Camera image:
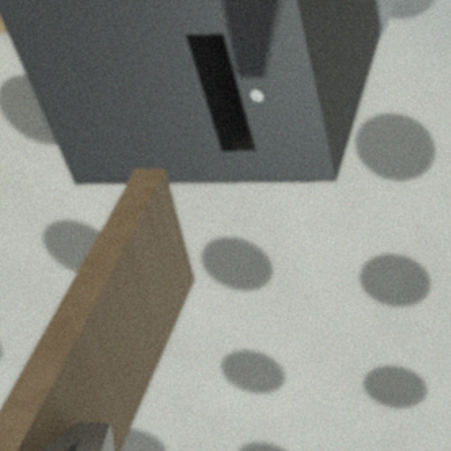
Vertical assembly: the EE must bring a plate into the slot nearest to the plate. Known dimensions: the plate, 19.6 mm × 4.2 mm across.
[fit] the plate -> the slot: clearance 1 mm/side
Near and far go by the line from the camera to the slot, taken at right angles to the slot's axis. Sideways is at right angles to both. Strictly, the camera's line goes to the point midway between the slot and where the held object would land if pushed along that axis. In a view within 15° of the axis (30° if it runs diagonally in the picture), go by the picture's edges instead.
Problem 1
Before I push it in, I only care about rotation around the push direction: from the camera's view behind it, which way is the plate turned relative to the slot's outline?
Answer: Clockwise
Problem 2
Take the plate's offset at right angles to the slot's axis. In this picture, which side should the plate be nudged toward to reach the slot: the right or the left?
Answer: It should be nudged toward the left.
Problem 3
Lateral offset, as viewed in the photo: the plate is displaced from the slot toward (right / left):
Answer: Right
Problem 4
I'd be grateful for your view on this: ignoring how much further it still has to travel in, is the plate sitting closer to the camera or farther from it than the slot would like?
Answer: farther
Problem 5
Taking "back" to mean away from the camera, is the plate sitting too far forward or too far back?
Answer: too far back
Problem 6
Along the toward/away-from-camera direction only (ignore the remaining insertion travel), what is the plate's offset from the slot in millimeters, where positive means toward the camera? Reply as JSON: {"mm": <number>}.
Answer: {"mm": -1.9}
